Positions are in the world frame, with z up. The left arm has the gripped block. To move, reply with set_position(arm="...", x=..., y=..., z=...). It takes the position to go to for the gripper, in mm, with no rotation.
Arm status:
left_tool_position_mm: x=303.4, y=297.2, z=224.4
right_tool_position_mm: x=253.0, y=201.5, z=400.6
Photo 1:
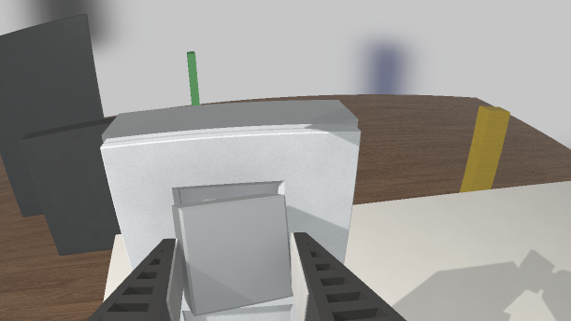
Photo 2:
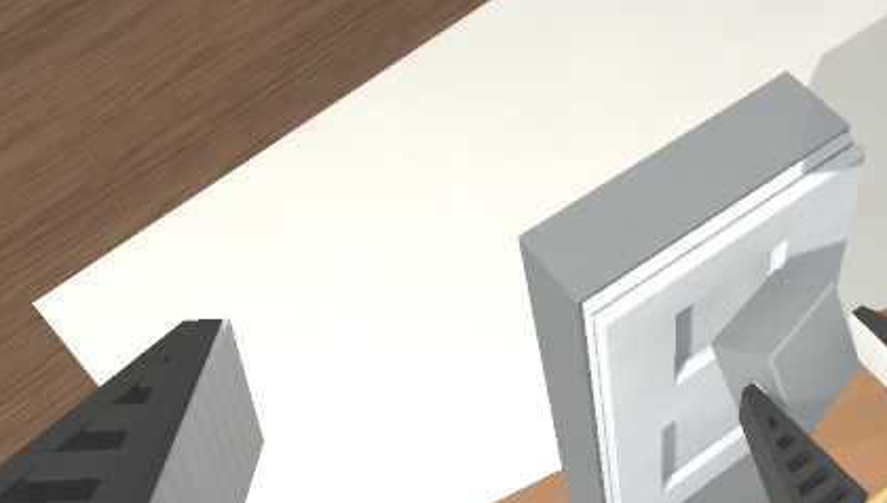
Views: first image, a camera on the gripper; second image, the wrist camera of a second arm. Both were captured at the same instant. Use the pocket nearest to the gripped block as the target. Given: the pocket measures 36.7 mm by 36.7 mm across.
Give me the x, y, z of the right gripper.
x=253.0, y=201.5, z=400.6
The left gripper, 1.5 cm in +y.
set_position(arm="left", x=303.4, y=312.2, z=224.4)
